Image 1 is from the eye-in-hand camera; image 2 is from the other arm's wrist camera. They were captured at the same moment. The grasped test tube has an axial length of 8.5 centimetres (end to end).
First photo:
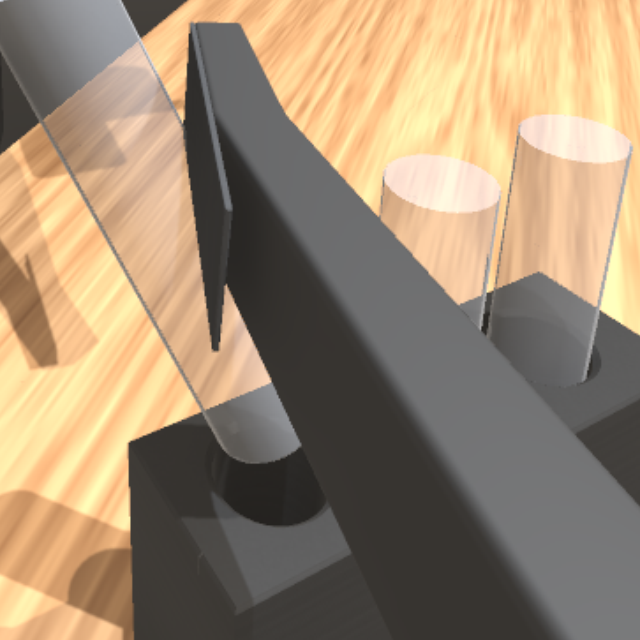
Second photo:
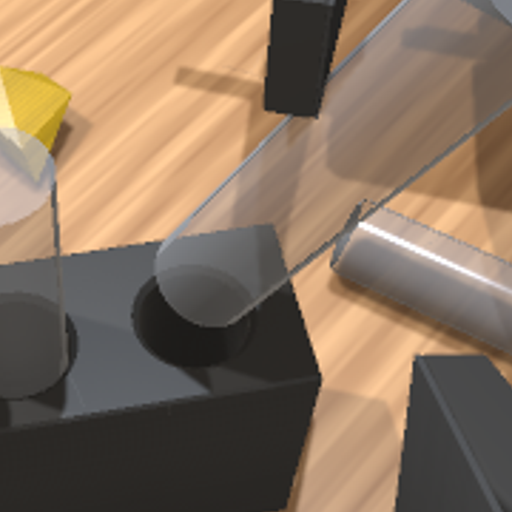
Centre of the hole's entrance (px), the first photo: (270, 467)
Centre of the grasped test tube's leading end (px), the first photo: (270, 419)
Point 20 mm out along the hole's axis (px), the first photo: (275, 375)
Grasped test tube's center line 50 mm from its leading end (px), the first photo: (141, 176)
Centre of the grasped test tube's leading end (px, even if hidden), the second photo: (201, 279)
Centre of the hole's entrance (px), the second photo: (194, 316)
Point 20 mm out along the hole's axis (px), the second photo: (200, 250)
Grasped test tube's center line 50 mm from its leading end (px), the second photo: (365, 134)
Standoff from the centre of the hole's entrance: 11.2 mm
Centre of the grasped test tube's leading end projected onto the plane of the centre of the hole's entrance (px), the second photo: (198, 314)
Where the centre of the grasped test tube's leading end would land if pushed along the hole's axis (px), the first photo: (267, 470)
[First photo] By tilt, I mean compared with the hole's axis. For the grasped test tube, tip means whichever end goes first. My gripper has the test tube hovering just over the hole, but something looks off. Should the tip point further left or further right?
Further left.
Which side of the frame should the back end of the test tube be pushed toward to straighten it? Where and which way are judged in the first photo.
Right
